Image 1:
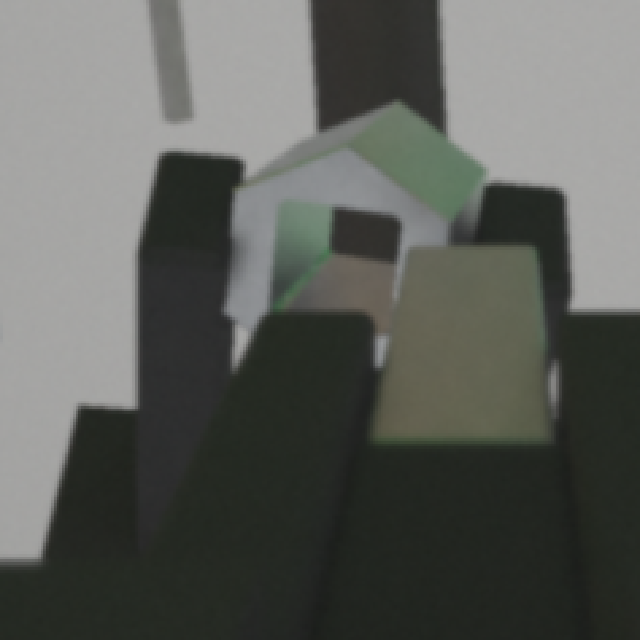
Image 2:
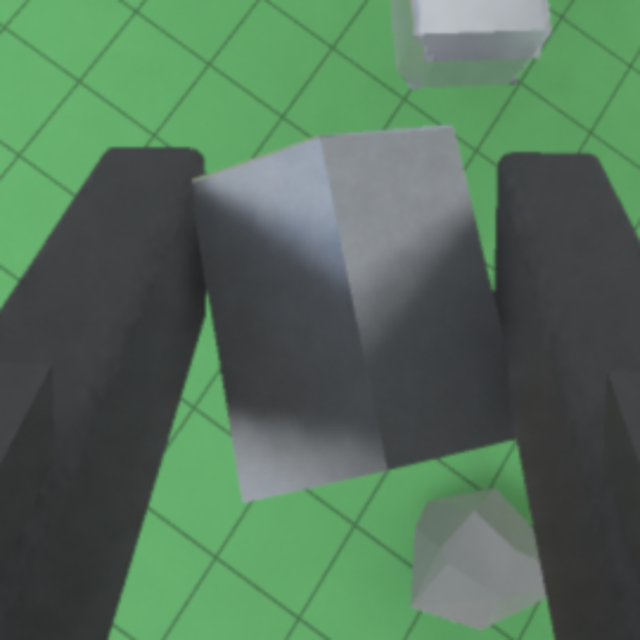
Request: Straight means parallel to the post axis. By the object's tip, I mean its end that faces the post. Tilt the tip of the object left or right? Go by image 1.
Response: Right
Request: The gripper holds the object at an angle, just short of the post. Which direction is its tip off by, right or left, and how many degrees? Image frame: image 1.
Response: Left, 8 degrees
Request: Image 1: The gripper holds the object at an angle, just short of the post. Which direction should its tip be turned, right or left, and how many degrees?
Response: Right, 8 degrees
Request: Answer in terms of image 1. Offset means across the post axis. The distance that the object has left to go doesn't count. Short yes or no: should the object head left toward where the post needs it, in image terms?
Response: No
